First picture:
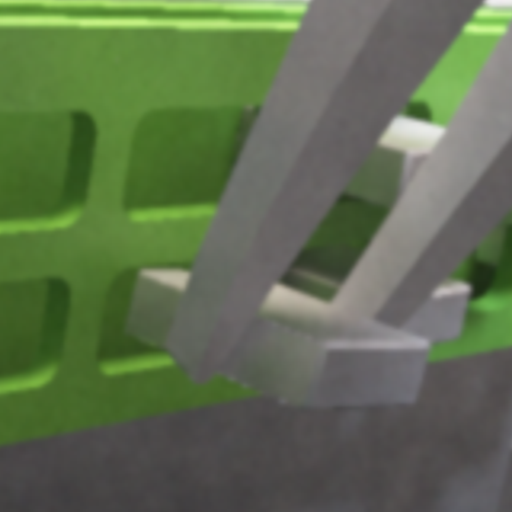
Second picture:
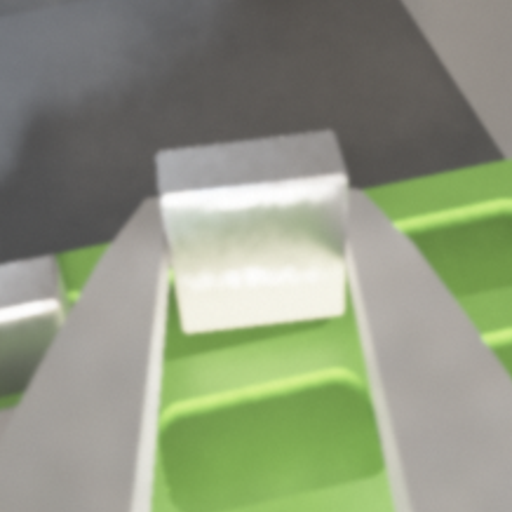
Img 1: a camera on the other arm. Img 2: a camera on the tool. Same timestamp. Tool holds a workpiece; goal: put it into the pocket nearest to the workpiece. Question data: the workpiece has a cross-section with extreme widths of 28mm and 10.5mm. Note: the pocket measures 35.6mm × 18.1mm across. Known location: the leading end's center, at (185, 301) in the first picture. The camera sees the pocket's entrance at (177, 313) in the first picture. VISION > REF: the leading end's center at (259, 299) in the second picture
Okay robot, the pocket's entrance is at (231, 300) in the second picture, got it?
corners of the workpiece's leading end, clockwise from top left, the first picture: (138, 273), (243, 276), (229, 327), (124, 327)
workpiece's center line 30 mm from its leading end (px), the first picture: (336, 362)
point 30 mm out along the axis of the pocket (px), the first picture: (321, 373)
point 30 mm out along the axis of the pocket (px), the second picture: (222, 196)
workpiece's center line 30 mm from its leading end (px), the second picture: (251, 191)
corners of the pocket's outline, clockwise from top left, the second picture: (129, 278), (309, 240), (341, 323), (145, 366)
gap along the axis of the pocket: 4.9 mm
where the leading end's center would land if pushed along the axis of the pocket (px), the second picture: (260, 314)
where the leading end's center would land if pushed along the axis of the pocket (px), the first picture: (163, 292)
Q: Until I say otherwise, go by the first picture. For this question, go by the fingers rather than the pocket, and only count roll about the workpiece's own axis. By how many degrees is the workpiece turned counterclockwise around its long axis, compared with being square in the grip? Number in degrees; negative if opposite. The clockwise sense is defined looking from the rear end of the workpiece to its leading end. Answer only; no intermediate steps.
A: 6
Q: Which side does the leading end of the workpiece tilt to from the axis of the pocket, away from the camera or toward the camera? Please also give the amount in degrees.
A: toward, 1°
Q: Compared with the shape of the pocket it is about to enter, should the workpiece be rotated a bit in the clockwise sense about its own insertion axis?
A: No
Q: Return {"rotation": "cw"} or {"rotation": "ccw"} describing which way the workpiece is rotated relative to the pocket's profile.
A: {"rotation": "cw"}
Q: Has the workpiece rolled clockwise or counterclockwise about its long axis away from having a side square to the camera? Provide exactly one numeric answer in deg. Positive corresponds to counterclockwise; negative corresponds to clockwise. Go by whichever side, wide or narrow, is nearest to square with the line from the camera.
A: 13
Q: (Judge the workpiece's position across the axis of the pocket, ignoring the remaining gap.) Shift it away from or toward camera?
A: Away
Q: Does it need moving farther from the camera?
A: Yes.
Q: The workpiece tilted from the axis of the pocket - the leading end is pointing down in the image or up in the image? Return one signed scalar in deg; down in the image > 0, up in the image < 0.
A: 0
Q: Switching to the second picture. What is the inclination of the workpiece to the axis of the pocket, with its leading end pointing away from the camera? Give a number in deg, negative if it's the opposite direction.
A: 0
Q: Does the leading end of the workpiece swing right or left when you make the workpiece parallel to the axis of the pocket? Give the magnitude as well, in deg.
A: left, 1°
